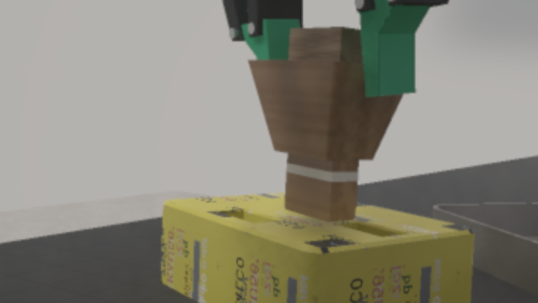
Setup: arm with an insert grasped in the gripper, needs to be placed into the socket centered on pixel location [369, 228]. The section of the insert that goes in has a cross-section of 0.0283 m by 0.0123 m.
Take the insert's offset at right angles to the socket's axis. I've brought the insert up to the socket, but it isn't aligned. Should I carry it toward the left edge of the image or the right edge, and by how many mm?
The right edge, 19.4 mm
